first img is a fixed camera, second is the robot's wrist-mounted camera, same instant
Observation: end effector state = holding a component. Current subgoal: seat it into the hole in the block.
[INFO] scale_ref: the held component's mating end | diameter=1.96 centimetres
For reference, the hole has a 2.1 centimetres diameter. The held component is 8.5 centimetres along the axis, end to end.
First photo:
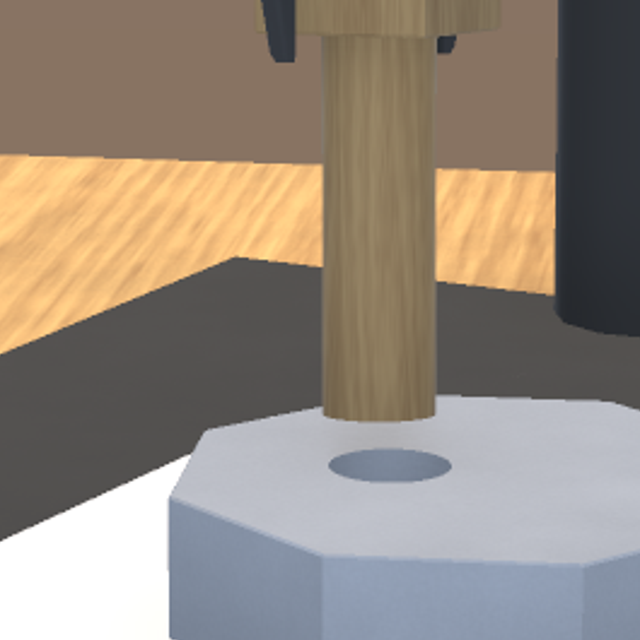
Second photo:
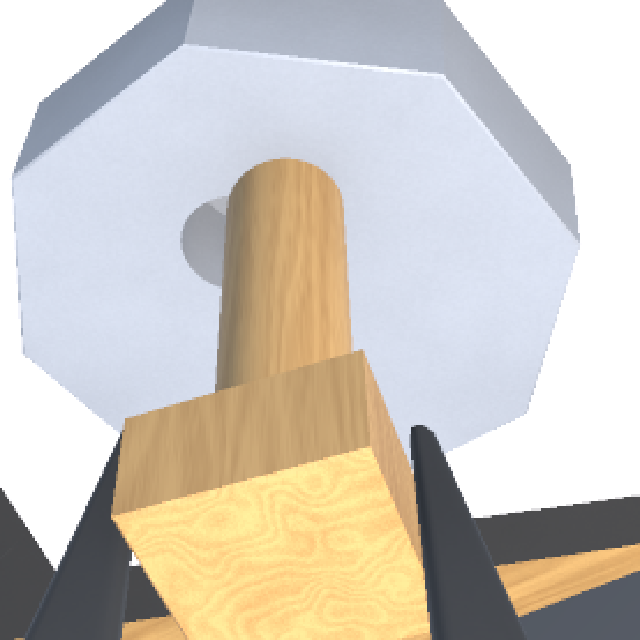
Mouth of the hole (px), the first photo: (390, 465)
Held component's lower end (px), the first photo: (378, 413)
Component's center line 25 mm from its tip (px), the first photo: (379, 270)
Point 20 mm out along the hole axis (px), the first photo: (391, 351)
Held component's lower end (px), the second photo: (285, 211)
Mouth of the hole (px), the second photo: (239, 245)
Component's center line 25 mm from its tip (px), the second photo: (285, 295)
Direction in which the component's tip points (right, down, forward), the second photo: [0.02, -0.66, 0.75]
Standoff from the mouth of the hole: 5.3 mm
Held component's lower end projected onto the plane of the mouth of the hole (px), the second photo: (287, 193)
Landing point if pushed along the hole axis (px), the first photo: (378, 442)
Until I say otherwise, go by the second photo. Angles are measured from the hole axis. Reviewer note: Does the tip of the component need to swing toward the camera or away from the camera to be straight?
The tip needs to swing 6° toward the camera.
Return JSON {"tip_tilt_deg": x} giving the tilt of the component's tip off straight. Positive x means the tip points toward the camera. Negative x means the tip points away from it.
{"tip_tilt_deg": -6}
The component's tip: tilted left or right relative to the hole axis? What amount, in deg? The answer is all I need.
4° left
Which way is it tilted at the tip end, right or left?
left
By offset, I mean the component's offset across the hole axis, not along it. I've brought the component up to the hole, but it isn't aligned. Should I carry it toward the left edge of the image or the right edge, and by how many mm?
The left edge, 6.9 mm
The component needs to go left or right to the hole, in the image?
Left
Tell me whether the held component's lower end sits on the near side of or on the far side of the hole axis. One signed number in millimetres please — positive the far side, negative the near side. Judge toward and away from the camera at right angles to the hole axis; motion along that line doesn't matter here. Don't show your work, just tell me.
-12.4
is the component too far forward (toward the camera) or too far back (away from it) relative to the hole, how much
too far forward, 12.4 mm
